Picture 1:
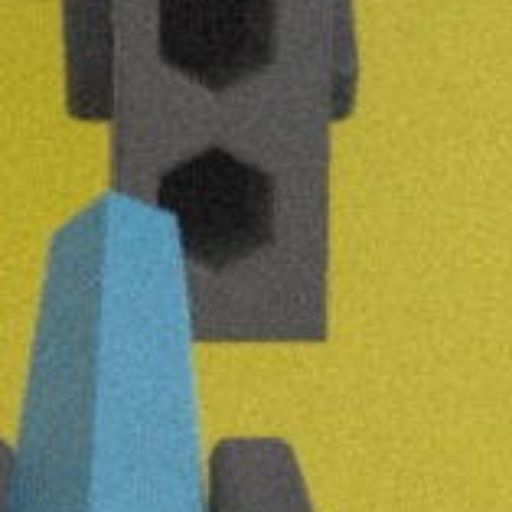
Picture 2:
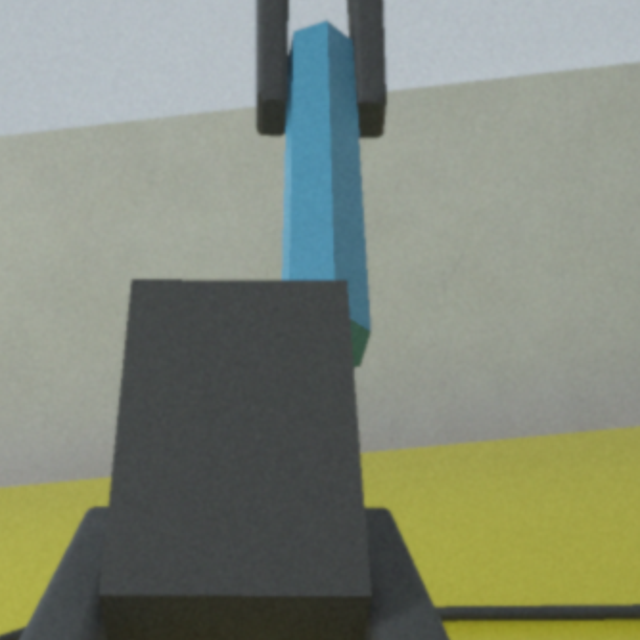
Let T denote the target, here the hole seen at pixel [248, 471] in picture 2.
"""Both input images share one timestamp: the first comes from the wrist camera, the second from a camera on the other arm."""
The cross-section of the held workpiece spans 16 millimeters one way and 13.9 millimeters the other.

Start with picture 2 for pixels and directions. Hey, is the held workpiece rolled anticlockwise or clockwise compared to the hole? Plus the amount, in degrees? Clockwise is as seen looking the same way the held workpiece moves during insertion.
anticlockwise, 9°
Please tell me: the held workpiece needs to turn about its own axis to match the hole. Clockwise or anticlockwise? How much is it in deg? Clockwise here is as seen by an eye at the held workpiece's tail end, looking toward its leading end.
clockwise, 9°
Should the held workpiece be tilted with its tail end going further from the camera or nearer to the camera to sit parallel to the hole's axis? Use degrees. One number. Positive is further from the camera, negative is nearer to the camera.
-5
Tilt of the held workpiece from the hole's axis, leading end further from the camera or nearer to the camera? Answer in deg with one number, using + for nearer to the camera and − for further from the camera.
5
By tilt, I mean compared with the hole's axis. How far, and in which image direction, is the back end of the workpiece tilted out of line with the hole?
2° to the right
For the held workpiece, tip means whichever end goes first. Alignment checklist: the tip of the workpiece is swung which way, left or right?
left
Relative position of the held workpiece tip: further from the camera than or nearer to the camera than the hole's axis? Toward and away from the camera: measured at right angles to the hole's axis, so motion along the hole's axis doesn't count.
further
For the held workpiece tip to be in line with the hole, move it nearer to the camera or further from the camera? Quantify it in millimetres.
nearer, 2.2 mm
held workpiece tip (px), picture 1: (118, 259)
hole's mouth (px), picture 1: (213, 210)
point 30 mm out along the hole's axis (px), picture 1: (234, 247)
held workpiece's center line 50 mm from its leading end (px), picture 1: (114, 403)
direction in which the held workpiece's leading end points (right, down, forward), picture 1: [-0.01, -0.18, 0.98]
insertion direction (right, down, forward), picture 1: [-0.05, -0.09, 0.99]
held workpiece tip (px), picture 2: (325, 343)
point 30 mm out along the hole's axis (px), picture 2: (249, 325)
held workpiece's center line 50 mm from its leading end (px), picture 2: (322, 173)
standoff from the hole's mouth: 27.5 mm
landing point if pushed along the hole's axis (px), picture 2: (332, 478)
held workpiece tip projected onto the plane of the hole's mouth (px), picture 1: (112, 223)
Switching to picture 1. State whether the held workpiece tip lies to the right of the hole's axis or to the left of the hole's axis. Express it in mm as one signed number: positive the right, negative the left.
-12.7
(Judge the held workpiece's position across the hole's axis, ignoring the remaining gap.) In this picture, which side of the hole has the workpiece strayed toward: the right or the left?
It has strayed toward the left.
